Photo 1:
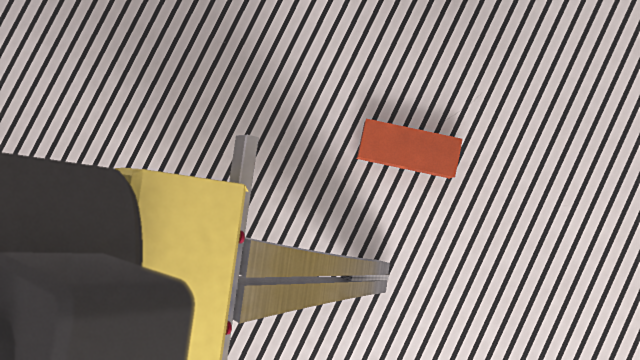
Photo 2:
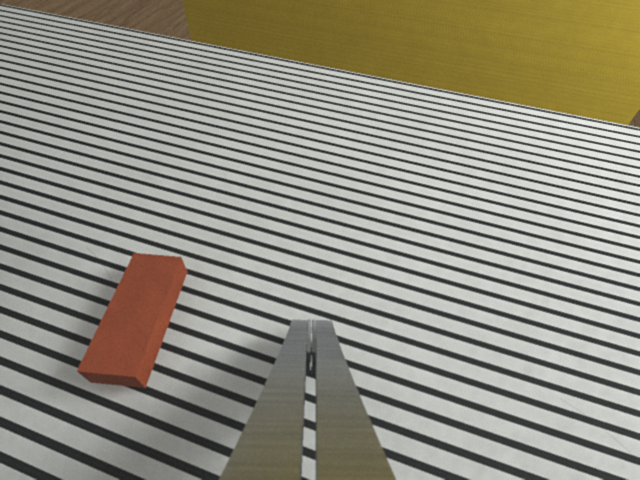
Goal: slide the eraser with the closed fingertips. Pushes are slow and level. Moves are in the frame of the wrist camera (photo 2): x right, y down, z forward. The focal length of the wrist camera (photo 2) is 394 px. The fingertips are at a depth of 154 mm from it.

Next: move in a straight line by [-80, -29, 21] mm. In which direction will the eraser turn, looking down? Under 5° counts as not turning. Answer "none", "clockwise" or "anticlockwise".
anticlockwise

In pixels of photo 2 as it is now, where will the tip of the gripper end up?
[132, 253]
